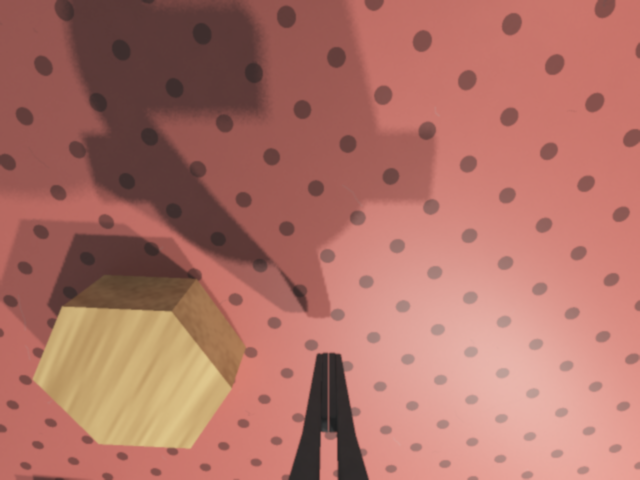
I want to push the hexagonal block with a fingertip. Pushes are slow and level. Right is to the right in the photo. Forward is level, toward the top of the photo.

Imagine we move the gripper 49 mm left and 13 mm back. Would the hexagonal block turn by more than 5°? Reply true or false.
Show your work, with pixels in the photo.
The push goes from (328, 359) to (205, 382).
In the photo, it goes mostly left.
The center of mass is at (147, 361). Projected to the push's height, it's at (143, 368).
The push's line passes below the center of mass.
Pushing left, below the center of mass, turns it clockwise.
Answer: true

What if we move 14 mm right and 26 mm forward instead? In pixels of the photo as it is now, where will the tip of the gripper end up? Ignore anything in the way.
(369, 300)

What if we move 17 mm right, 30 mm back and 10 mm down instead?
(367, 400)
